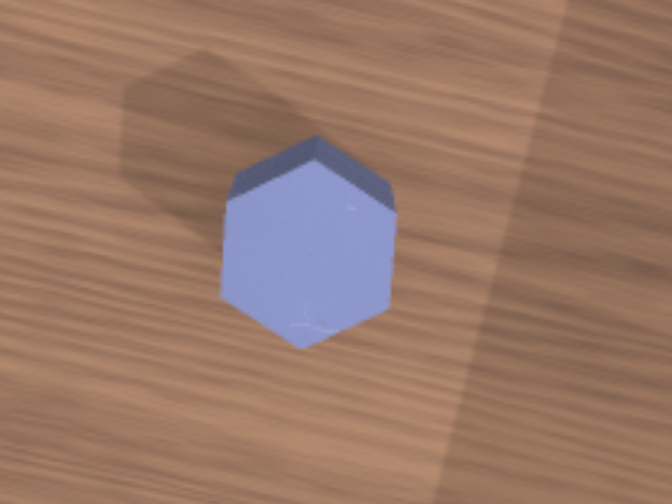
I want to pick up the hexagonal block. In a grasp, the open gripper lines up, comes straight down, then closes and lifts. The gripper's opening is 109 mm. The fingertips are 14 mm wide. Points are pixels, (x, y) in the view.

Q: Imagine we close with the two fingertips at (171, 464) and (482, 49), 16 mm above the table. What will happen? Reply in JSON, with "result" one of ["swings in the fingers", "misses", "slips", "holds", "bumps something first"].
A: {"result": "holds"}
